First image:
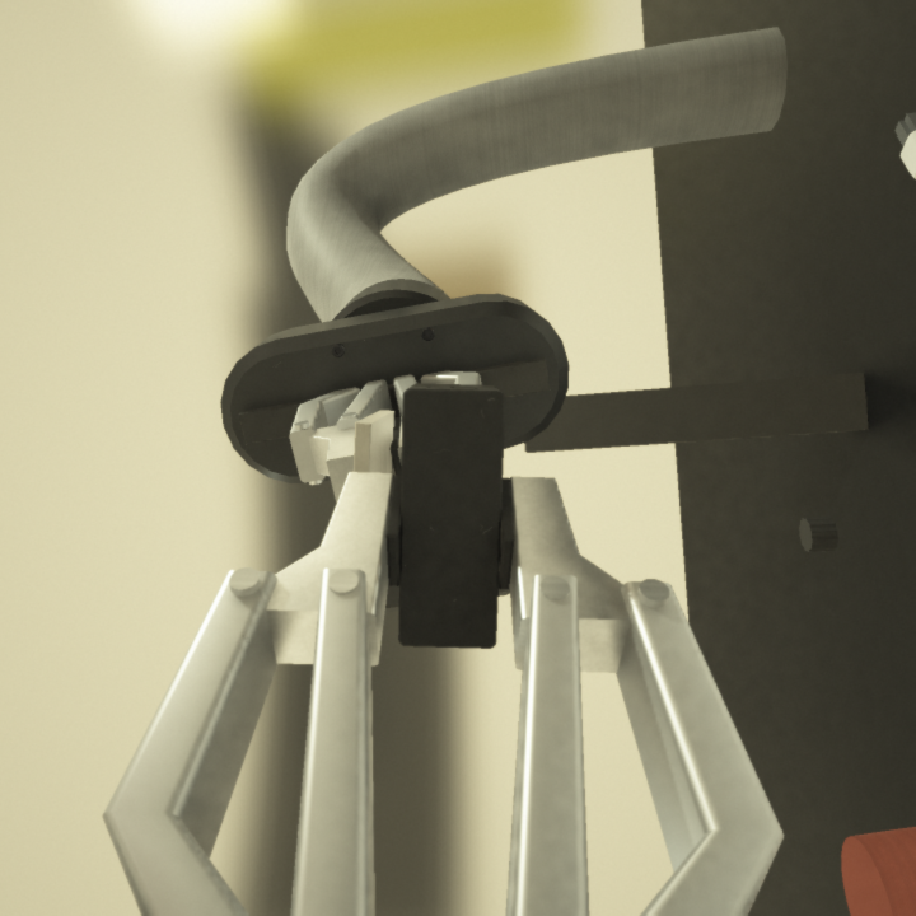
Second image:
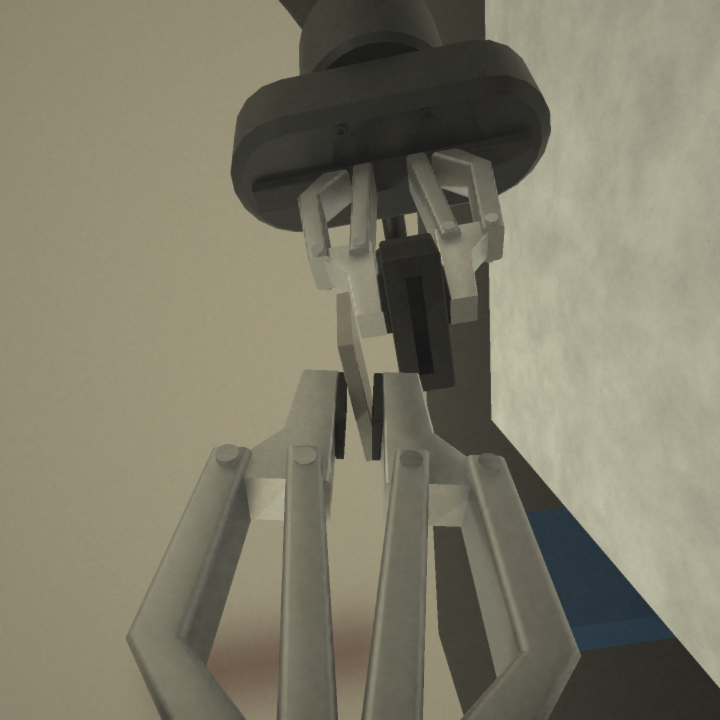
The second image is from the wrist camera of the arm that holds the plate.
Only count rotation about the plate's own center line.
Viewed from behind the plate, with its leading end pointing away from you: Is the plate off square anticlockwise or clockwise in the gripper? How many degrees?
13 deg anticlockwise
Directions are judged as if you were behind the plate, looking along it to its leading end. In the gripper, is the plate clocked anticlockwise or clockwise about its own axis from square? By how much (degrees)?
13 deg anticlockwise
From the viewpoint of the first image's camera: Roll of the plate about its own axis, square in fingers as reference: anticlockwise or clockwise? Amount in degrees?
13 deg clockwise
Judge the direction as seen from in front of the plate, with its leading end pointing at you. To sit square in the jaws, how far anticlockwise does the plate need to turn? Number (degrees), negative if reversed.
13
